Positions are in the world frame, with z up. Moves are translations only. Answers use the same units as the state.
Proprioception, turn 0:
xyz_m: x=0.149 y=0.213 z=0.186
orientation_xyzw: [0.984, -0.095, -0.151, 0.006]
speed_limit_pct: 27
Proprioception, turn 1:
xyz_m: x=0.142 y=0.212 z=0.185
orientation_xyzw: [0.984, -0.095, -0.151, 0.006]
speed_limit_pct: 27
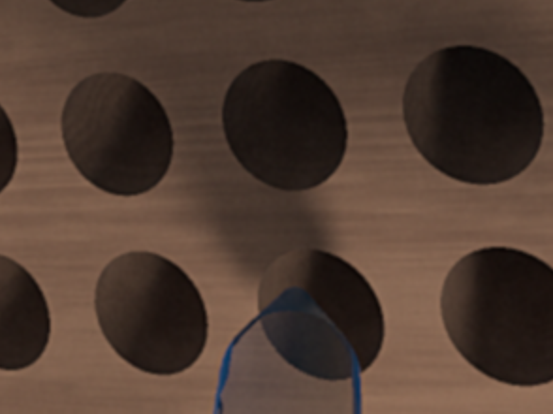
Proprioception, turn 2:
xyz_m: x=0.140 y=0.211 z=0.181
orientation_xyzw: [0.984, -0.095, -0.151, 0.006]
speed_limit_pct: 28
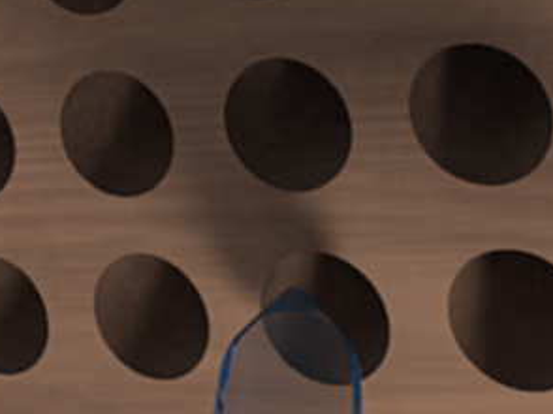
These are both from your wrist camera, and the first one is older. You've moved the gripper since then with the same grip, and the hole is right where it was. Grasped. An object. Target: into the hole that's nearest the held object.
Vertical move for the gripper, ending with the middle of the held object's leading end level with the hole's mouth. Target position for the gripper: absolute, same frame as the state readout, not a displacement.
x=0.140 y=0.211 z=0.177
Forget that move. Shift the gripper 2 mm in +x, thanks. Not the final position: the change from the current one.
x=0.002 y=0.000 z=0.000
